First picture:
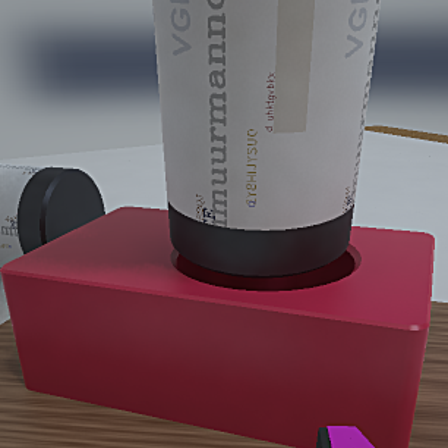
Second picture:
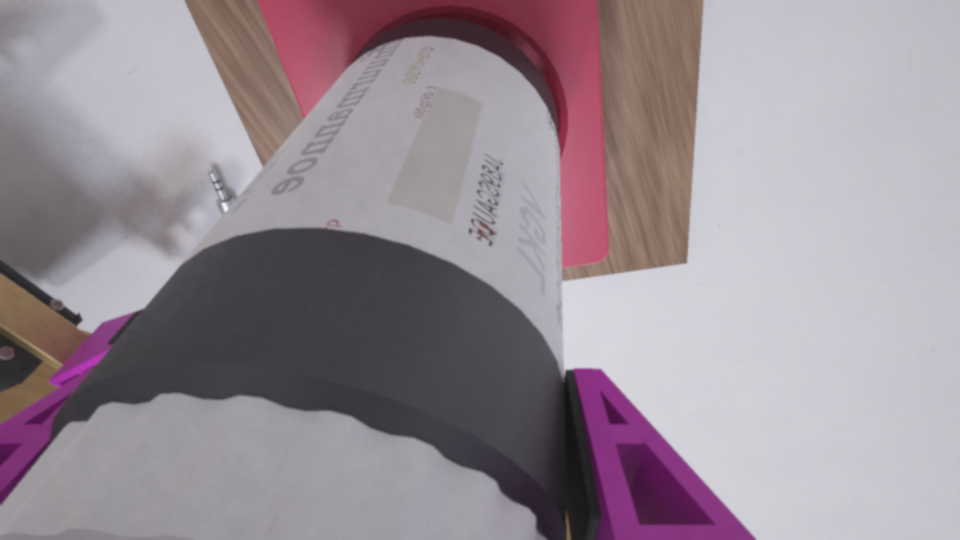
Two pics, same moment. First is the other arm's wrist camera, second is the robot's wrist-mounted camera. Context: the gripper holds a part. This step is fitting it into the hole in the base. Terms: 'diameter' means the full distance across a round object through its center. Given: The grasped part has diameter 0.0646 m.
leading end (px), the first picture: (259, 237)
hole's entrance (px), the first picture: (265, 253)
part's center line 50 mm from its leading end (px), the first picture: (263, 90)
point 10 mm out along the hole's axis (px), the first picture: (265, 227)
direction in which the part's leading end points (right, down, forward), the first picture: [0.00, 0.83, 0.56]
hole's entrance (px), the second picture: (454, 131)
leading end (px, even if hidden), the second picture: (448, 133)
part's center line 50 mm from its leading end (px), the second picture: (414, 233)
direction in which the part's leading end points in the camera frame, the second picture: [0.11, -0.64, 0.76]
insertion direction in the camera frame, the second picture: [0.00, -0.59, 0.80]
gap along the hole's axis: 6 mm
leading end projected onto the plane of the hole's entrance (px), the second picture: (449, 125)
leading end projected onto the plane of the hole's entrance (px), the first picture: (259, 253)
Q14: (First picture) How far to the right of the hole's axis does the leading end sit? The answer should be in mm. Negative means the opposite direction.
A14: -2
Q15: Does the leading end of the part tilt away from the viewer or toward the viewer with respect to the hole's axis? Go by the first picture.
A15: away
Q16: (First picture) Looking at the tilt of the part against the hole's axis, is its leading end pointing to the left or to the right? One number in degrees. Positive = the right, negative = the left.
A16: -1
